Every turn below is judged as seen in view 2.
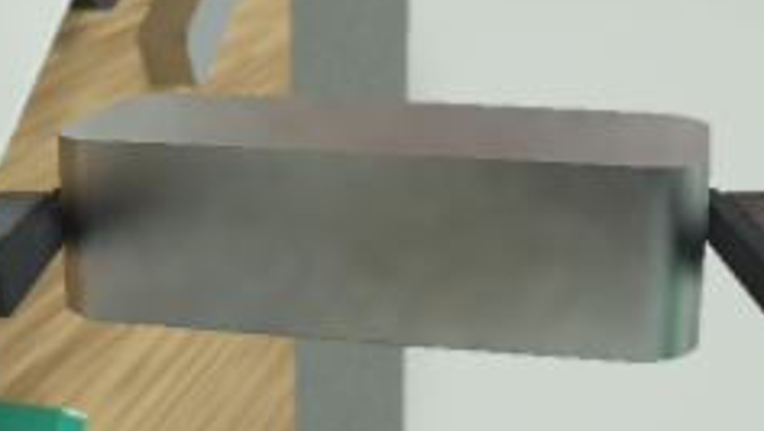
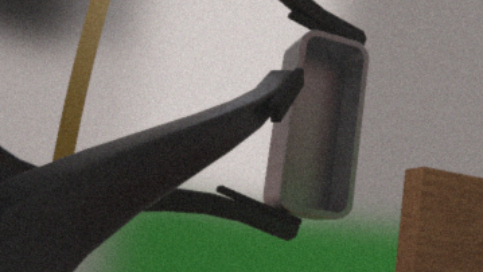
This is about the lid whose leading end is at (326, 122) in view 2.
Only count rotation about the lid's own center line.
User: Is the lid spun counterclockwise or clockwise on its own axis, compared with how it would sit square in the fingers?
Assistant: counterclockwise
